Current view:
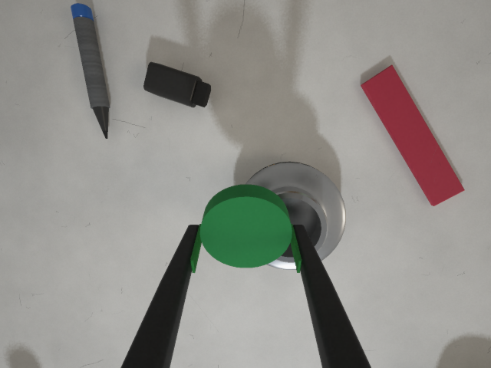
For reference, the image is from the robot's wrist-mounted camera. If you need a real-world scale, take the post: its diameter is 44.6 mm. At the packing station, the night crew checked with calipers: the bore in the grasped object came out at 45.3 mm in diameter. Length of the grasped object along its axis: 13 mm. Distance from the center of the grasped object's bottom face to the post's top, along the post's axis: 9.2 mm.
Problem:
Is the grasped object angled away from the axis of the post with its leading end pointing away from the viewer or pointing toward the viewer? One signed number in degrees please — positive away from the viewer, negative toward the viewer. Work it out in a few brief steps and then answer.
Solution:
Leading end at (246, 221)
10 mm back along its center line: (246, 232)
If it were straight, that would be at (243, 226)
The difference has a component of 6.1 px away from the viewer
At about 1.8 px/mm, that's 6.1 / 1.8 = 3.4 mm
Its rear end leans asin(3.4 / 10) = 20° that way, so its leading end points toward the viewer
So: -20
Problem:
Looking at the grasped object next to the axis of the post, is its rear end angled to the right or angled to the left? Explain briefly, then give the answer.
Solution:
Leading end at (246, 221)
10 mm back along its center line: (246, 232)
If it were straight, that would be at (243, 226)
The difference has a component of 3.3 px to the right
At about 1.88 px/mm, that's 3.3 / 1.88 = 1.8 mm
Its rear end leans asin(1.8 / 10) = 10° that way, so its leading end points to the left
So: right
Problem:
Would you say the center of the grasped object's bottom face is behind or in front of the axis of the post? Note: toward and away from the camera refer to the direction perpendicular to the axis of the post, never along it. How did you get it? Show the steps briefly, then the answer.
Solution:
Leading end at (246, 221), post at (289, 228)
Gap along the axis ≈ 9.2 mm
Pushed straight on, it lands at (248, 216)
Its miss has a component of 4.0 px toward the viewer
Scale that way ≈ 1.61 px/mm
Offset = 4.0 / 1.61 = 2.5 mm
So: in front
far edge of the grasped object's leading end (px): (240, 252)
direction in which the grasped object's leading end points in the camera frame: [0.00, -0.51, 0.86]
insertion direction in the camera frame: [0.13, -0.16, 0.98]
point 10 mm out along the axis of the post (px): (290, 233)
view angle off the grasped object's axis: 37°
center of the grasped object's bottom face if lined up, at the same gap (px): (290, 233)
